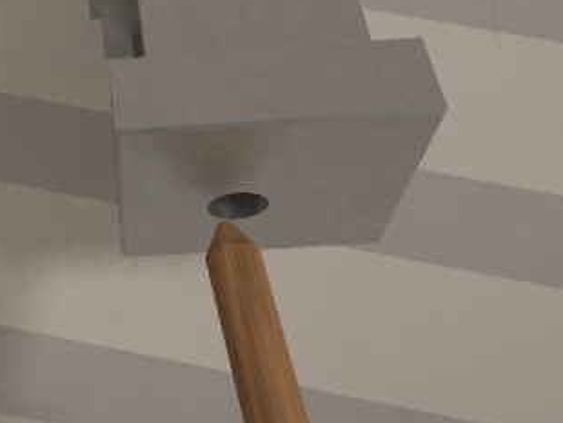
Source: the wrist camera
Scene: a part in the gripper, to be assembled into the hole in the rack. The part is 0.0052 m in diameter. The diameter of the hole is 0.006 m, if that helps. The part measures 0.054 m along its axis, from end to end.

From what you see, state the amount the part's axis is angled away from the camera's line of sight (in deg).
68 degrees
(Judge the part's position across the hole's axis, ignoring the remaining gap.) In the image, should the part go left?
No
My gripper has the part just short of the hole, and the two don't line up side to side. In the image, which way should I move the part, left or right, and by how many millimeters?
Right, 2 mm
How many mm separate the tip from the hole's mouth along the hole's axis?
2 mm
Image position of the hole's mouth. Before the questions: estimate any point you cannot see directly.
(237, 206)
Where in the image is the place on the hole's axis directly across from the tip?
(240, 223)
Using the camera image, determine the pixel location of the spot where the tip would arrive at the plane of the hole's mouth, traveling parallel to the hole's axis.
(221, 206)
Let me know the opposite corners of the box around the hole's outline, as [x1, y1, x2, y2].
[206, 192, 268, 219]
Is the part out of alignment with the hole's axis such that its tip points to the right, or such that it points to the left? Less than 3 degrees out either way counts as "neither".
left
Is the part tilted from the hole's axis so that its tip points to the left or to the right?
left
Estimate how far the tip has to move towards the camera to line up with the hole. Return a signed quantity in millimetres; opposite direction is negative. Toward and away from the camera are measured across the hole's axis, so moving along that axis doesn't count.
0
